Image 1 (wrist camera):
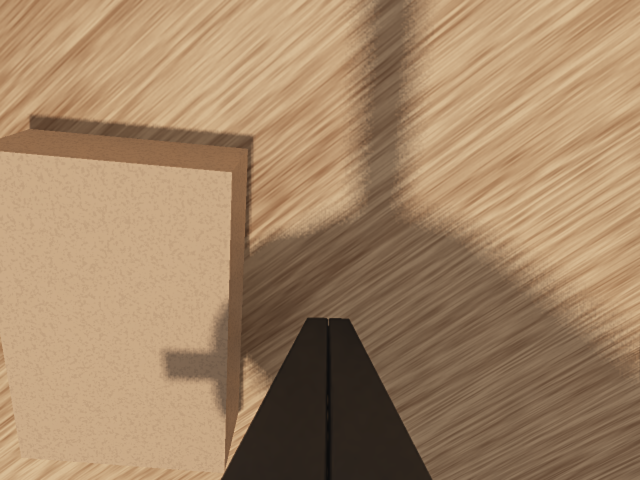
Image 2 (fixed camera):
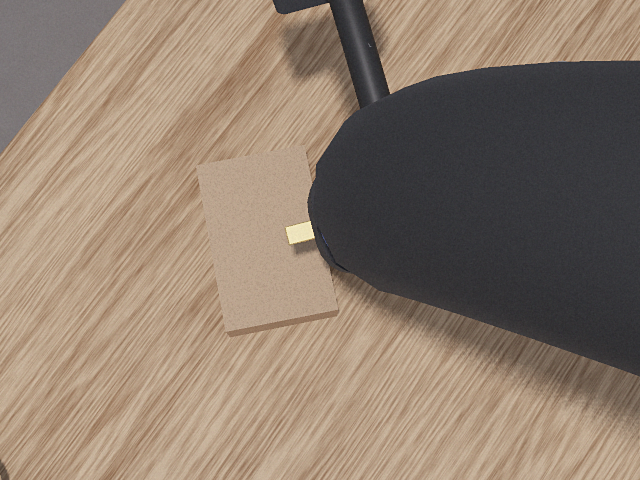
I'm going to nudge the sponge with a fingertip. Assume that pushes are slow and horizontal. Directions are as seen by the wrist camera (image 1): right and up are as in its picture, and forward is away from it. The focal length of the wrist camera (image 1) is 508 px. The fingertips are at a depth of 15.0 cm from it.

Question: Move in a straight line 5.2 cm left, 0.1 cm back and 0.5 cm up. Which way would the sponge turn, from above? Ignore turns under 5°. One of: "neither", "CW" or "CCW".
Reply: neither

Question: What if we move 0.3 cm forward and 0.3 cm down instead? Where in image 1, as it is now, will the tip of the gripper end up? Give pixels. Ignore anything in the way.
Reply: [327, 337]
